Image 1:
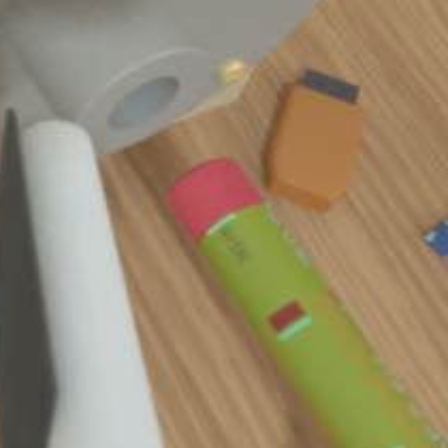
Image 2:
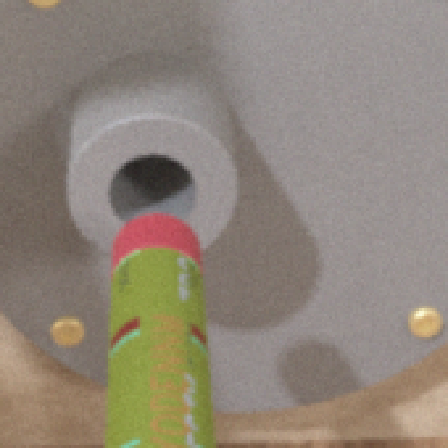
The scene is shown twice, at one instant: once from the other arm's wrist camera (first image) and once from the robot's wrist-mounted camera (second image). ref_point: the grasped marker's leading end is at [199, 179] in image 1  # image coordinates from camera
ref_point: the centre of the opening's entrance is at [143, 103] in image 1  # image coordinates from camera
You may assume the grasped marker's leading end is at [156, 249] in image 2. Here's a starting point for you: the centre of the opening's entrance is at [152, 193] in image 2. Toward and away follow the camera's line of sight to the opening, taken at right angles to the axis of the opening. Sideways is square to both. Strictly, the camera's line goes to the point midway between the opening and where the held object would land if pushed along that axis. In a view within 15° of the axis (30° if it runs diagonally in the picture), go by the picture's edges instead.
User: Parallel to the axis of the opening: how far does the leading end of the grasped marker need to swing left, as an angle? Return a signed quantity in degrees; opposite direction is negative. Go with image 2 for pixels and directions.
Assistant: 0.2
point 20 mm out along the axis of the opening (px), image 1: [205, 190]
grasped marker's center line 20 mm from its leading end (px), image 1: [266, 273]
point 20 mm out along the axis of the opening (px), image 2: [154, 257]
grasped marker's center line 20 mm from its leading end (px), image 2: [158, 322]
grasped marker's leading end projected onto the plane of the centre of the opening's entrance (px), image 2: [154, 193]
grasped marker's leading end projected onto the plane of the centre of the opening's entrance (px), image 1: [145, 103]
